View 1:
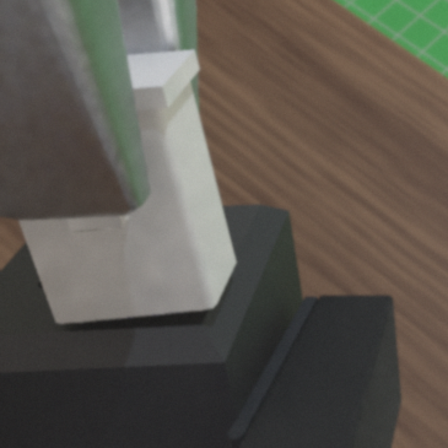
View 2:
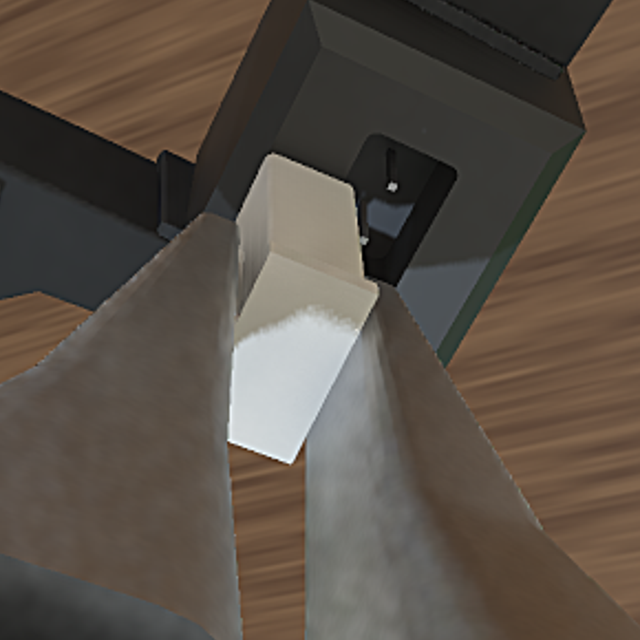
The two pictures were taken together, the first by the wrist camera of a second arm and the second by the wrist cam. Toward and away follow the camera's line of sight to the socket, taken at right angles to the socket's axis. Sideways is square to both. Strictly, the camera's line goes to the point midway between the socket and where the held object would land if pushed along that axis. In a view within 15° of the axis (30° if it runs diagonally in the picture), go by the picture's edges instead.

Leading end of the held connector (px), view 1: (150, 292)
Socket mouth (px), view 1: (129, 260)
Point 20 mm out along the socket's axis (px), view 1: (85, 89)
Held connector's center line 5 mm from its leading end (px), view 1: (137, 249)
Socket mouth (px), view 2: (378, 221)
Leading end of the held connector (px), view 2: (278, 239)
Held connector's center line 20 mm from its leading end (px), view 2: (280, 342)
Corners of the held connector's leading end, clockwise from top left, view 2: (268, 149), (356, 186), (288, 325), (202, 291)
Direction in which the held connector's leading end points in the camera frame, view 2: [-0.09, -0.47, 0.88]
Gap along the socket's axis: 1.2 mm
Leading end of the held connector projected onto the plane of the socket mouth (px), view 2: (279, 234)
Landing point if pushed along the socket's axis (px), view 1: (152, 301)
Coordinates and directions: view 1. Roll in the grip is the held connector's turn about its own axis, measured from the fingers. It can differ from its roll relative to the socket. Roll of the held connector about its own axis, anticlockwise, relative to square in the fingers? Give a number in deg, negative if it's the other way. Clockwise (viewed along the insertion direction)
0
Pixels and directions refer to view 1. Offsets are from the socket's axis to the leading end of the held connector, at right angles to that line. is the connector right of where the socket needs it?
yes
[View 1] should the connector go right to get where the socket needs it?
no
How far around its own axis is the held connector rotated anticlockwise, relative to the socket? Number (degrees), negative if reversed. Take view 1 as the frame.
+1
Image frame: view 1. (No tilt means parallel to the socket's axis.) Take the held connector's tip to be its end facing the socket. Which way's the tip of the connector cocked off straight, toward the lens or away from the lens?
Toward
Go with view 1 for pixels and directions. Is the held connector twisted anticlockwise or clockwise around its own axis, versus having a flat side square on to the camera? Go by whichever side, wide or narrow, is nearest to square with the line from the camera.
Clockwise
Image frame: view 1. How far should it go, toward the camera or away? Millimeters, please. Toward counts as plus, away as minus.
-8.9 mm
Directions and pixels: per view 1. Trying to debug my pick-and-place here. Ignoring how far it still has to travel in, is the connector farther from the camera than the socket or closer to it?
Closer
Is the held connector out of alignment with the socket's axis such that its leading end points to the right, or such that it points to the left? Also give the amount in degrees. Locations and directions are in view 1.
Right, 2°
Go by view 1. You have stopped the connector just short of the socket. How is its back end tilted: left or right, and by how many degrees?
Left, 2°
